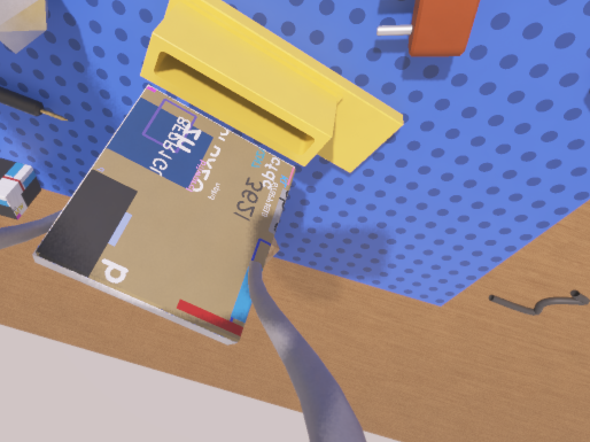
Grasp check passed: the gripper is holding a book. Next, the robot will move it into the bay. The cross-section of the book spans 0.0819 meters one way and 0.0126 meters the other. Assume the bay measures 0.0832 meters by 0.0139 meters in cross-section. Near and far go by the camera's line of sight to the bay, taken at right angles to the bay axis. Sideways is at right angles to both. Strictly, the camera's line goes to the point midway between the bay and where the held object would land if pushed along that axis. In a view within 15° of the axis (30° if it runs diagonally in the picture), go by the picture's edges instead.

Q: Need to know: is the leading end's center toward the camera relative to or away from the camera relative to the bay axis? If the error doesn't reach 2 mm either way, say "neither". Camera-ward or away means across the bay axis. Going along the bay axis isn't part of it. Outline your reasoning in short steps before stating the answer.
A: Leading end at [222, 134], bay at [236, 107]
Gap along the axis ≈ 6.2 mm
Pushed straight in, it lands at [225, 126]
Its miss has a component of 22.3 px away from the camera
Scale that way ≈ 1.6 px/mm
Offset = 22.3 / 1.6 = 13.9 mm
=> away

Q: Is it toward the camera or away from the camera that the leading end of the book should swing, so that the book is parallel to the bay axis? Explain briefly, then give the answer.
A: If it were straight, the book would be seen about 42° from end-on
It's seen about 52° from end-on
Its rear end leans 52 - 42 = 10° away from the camera, so its leading end points toward the camera
=> away

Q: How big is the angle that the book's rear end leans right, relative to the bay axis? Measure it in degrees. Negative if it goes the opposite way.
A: -2

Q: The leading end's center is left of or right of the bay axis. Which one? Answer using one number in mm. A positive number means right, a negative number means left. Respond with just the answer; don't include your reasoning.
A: -1.1

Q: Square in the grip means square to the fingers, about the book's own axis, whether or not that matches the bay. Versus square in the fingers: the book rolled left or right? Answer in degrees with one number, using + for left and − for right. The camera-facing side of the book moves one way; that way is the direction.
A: -14

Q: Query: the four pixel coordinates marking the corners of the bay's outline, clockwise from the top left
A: [160, 49], [316, 139], [301, 156], [152, 73]

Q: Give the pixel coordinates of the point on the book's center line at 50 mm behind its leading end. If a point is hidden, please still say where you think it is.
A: [182, 216]

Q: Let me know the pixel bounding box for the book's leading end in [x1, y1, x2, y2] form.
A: [145, 85, 295, 177]

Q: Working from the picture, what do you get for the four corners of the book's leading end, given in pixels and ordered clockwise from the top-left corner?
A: [149, 85], [295, 167], [286, 177], [145, 99]

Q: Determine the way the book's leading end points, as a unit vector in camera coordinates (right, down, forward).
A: [0.31, -0.81, 0.49]

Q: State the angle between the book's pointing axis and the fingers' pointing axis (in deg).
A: 49°
